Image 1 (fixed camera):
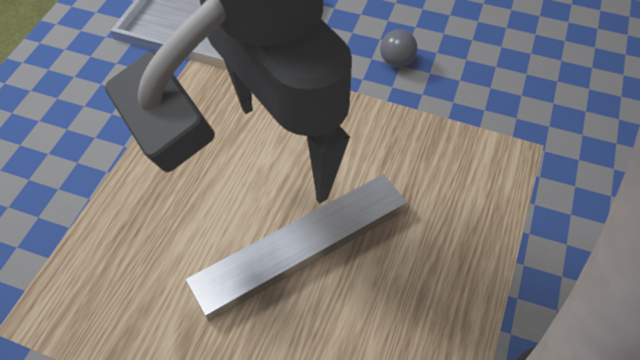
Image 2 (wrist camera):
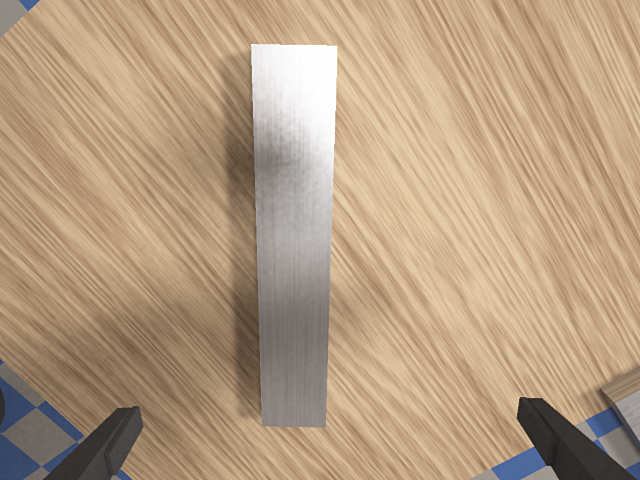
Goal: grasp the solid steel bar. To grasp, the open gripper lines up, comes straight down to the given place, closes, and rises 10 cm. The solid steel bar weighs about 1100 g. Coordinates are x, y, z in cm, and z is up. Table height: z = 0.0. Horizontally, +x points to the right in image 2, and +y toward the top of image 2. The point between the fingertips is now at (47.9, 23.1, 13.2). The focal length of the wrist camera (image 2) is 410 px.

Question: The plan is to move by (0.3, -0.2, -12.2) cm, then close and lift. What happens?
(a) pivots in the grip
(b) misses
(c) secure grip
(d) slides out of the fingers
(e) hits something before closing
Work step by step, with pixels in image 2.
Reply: Open fingertips: (238, 263) and (420, 258)
Their height above the table: 1.0 cm
Way in: clear.
The fingers overlap it by 0.6 cm from their tips.
Width at the pads: 3.9 cm
Once gripped, the pads press on it head-on.
Weight: about 1100 g
Center of mass: (294, 259), 0.2 cm horizontally from the middle of where it's gripped
The pads can hold that.
Answer: c

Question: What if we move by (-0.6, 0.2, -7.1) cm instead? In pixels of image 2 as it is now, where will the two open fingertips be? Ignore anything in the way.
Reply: (196, 296) and (428, 290)

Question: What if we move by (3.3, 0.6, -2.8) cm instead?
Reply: (274, 342) and (581, 335)
